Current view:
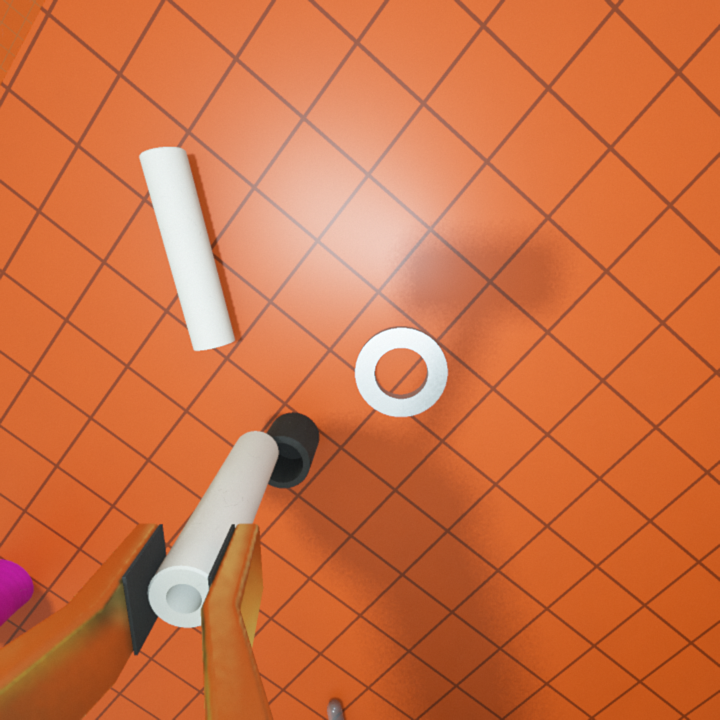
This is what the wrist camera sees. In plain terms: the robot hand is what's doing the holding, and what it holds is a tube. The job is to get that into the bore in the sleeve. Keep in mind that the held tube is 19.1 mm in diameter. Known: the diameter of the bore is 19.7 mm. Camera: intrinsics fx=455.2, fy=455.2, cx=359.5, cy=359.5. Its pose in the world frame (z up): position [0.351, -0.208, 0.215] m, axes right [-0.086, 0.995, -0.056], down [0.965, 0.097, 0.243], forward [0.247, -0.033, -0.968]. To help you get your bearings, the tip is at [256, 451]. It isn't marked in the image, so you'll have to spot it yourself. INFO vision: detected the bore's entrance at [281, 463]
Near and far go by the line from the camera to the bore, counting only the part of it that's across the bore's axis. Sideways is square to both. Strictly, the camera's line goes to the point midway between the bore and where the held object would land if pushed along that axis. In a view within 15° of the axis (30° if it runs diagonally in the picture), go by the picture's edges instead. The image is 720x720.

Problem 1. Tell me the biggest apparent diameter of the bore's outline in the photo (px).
44

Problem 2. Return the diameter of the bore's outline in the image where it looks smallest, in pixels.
39

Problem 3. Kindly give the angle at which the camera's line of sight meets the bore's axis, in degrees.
30

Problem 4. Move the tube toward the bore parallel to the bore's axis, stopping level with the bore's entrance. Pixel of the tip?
[259, 447]

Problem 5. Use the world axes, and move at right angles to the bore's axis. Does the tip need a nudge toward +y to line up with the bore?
Yes

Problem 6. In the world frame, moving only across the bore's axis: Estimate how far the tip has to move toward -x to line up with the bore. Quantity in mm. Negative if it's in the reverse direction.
-6

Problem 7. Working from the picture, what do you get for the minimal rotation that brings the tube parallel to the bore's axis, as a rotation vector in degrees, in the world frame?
[3, 0, 0]

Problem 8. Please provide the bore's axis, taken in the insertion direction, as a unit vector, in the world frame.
[0.00, 0.00, -1.00]

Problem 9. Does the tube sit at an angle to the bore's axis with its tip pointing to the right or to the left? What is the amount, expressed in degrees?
3° left

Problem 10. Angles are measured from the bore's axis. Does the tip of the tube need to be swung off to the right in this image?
Yes.
